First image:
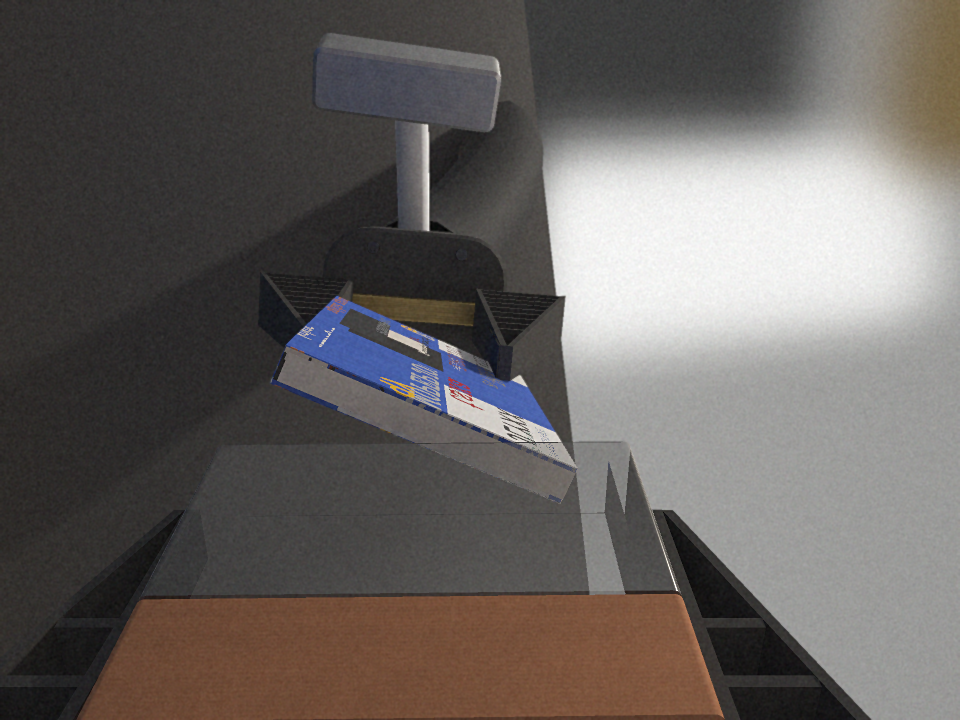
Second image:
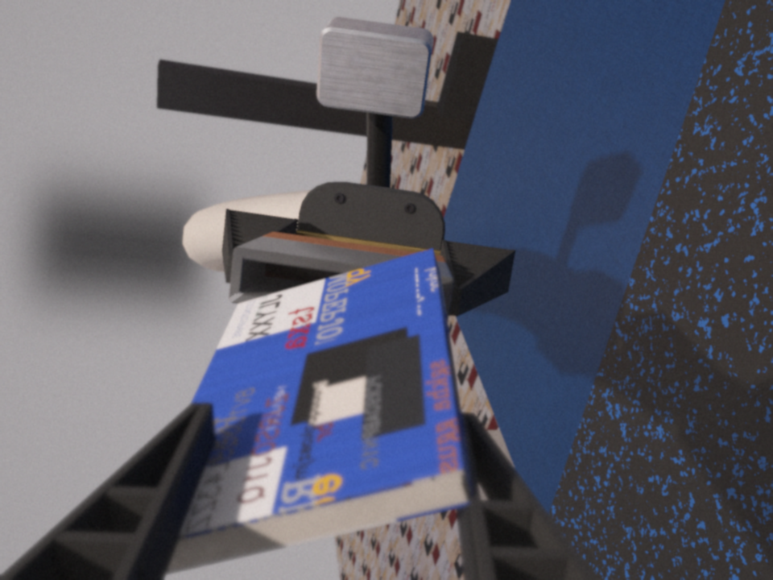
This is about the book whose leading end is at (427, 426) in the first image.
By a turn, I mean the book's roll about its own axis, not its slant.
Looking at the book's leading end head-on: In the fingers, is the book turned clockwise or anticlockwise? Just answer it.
Clockwise
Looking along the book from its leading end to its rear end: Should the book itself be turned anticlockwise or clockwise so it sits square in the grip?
Anticlockwise
